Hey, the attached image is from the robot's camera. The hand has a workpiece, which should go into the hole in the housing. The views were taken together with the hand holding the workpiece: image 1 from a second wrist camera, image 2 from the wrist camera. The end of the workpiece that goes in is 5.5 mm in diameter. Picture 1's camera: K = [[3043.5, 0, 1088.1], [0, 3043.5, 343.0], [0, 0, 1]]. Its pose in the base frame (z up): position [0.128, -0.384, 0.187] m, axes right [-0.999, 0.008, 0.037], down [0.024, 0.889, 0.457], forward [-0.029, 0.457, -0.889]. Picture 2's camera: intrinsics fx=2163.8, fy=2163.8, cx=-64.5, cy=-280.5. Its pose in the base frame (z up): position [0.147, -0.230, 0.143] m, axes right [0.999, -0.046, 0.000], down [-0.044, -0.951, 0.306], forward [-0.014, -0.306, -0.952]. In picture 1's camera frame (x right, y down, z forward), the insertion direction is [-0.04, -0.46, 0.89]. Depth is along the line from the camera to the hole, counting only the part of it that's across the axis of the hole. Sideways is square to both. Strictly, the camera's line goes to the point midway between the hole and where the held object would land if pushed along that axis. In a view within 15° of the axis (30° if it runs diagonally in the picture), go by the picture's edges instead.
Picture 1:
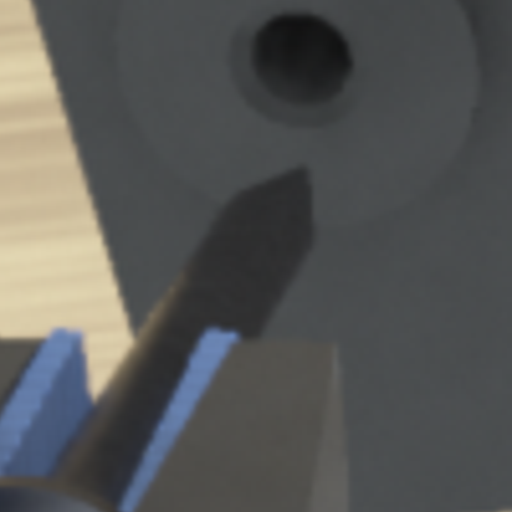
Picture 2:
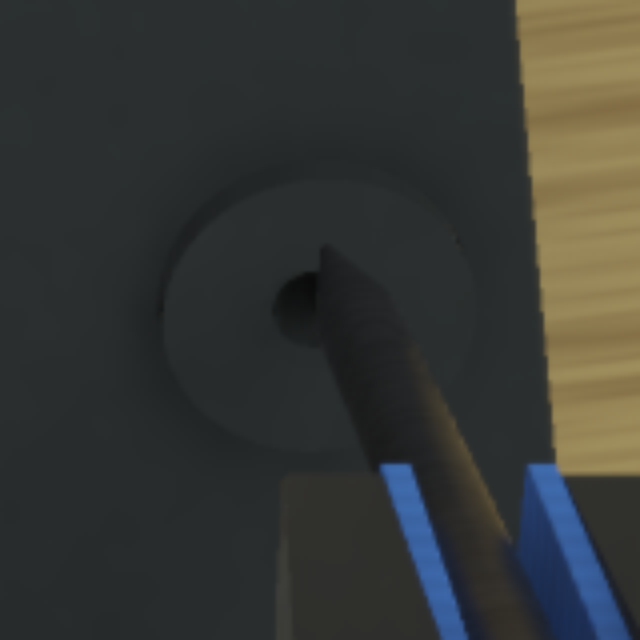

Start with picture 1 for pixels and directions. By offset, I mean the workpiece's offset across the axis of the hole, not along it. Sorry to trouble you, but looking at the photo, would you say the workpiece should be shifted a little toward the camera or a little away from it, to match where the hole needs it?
toward

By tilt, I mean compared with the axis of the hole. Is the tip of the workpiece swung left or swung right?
It's swung right.

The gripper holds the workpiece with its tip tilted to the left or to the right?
The tip is tilted to the right.
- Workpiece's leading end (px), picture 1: (303, 172)
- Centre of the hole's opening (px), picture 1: (298, 65)
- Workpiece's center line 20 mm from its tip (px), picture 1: (209, 320)
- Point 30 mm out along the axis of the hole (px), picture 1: (184, 285)
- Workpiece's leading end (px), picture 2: (326, 249)
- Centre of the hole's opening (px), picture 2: (319, 318)
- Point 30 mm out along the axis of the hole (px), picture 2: (411, 628)
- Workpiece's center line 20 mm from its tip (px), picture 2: (407, 435)
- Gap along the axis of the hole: 1.5 mm
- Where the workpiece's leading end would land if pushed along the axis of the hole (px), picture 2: (322, 237)
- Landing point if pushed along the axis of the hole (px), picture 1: (308, 161)
